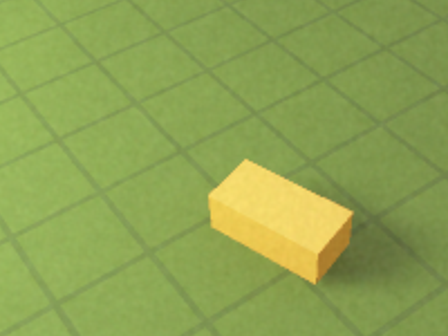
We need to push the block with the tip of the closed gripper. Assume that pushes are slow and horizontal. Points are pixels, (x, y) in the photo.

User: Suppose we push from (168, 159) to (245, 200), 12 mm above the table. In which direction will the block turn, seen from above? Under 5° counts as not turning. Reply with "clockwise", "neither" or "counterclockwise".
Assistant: neither
